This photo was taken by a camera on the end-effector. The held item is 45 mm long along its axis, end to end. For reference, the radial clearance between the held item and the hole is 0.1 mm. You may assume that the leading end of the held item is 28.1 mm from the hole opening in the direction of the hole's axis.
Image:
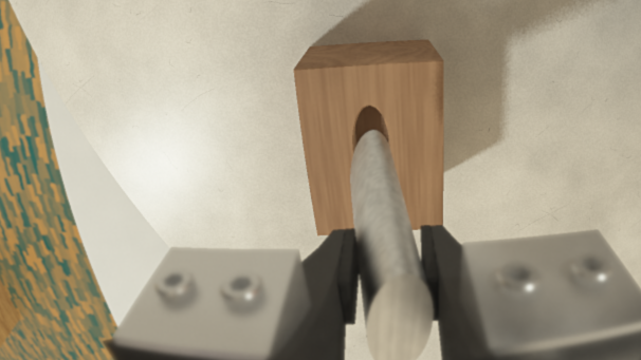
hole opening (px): (372, 146)
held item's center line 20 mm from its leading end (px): (381, 231)
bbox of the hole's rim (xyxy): [354, 107, 389, 183]
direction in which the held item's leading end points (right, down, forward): [-0.16, -0.46, 0.87]
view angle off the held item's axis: 33°
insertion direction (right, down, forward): [-0.08, -0.40, 0.91]
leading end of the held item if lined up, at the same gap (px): (372, 194)
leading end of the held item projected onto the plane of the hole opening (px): (371, 133)
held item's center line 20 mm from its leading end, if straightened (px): (372, 226)

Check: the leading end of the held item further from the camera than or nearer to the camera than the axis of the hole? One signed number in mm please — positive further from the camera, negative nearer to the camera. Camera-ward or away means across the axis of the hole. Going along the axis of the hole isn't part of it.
-4.4

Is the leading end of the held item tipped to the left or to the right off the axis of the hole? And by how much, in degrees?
5° left

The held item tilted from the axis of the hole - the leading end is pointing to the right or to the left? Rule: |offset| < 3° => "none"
left

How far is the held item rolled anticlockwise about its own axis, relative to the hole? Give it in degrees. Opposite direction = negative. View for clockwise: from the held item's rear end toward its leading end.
-5

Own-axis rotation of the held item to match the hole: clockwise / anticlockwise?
anticlockwise

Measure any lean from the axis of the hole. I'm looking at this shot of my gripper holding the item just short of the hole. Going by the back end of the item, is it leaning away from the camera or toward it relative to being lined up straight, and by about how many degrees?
Away from the camera, 4°

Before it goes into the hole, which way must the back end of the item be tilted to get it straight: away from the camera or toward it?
The back end must be tilted 4° toward the camera.

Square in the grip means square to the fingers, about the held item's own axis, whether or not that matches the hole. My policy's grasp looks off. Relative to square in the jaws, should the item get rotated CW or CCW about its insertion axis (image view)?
CCW

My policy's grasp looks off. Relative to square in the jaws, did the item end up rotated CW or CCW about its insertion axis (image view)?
CW
